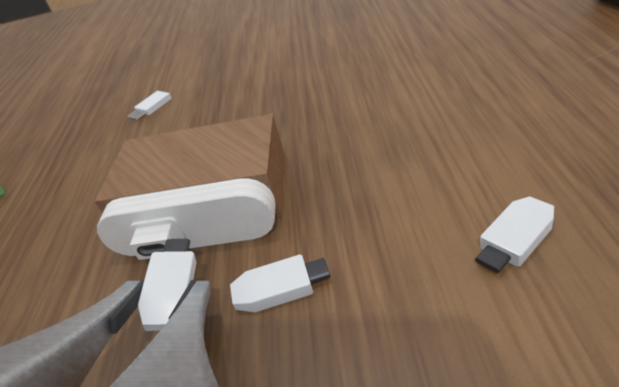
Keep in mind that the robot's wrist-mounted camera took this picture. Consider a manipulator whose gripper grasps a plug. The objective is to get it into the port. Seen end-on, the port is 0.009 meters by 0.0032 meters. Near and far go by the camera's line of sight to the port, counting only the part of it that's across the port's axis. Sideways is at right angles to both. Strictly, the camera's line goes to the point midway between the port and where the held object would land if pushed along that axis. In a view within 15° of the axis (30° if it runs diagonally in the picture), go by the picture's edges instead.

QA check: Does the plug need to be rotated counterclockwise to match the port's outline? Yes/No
Yes
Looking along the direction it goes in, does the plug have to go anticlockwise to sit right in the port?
Yes
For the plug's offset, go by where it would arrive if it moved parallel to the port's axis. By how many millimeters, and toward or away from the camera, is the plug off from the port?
11.3 mm toward the camera.
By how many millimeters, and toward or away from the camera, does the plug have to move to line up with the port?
11.3 mm away from the camera.
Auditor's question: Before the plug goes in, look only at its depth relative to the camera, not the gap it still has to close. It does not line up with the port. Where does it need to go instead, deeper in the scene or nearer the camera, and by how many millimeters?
Deeper in the scene, 11.3 mm
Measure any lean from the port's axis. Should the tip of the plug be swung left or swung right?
It should be swung right.
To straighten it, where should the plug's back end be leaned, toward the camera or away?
It should be leaned toward the camera.
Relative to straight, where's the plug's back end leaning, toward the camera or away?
It's leaning away from the camera.
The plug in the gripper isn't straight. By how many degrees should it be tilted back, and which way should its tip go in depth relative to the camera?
3°, tip away from the camera
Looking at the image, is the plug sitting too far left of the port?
No
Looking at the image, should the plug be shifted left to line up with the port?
Yes
